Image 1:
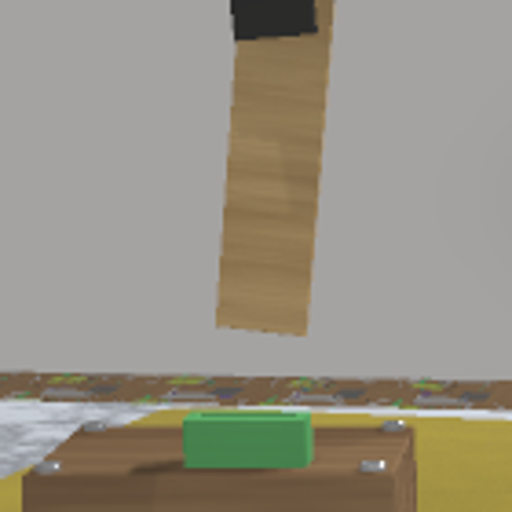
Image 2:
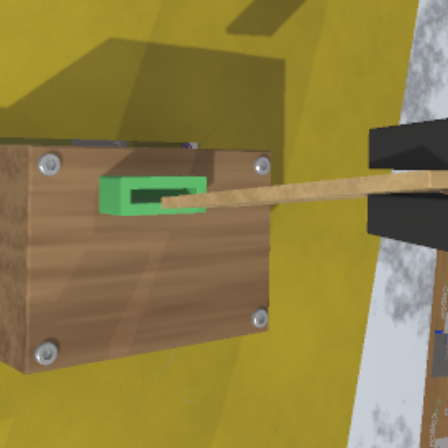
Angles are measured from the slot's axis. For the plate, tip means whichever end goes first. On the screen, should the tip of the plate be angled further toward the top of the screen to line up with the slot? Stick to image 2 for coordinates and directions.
Yes

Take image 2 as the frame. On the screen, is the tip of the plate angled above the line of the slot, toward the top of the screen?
No

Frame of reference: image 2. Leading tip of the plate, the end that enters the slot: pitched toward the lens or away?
Away

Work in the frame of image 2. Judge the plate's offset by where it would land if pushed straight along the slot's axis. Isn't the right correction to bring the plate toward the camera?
No

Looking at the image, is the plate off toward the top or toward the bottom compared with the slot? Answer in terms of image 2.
It's off toward the bottom of the image.

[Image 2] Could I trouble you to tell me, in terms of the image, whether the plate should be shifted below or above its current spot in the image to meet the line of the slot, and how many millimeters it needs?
Above, 1 mm

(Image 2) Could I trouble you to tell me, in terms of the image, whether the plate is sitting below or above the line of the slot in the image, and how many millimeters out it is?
Below, 1 mm
